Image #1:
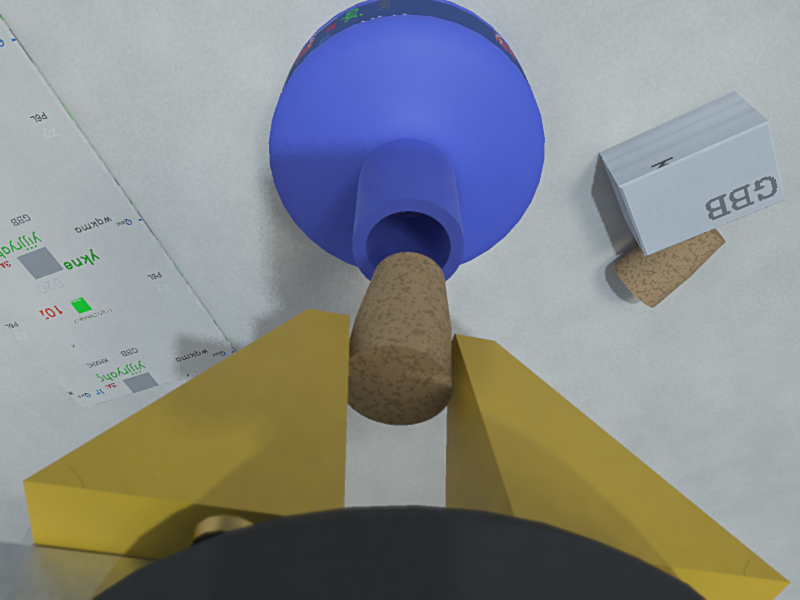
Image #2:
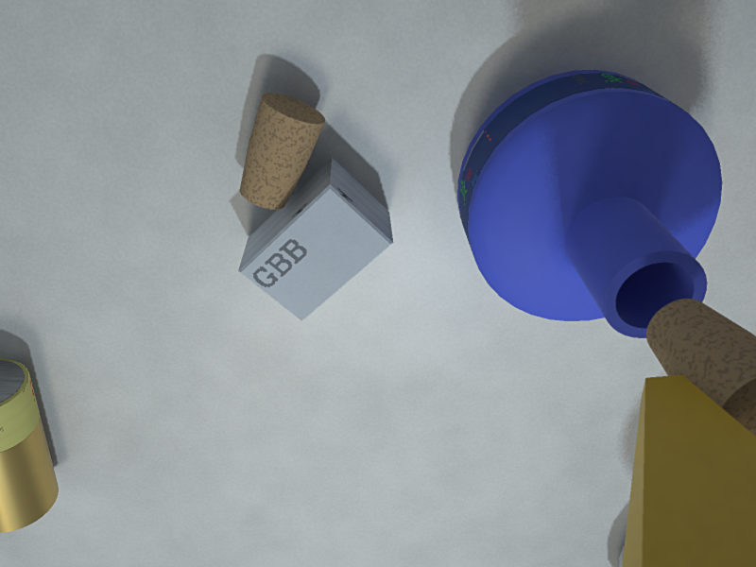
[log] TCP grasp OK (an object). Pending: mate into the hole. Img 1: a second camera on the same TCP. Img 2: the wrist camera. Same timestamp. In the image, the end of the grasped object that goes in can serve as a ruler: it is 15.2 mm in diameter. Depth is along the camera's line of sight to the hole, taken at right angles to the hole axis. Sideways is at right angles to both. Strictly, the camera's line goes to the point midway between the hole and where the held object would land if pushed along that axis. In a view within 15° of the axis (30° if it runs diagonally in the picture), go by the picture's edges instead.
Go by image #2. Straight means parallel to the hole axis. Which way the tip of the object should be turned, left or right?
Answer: It should be turned to the right.
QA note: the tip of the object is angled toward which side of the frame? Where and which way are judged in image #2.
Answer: Left
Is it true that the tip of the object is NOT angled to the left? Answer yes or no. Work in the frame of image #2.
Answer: no
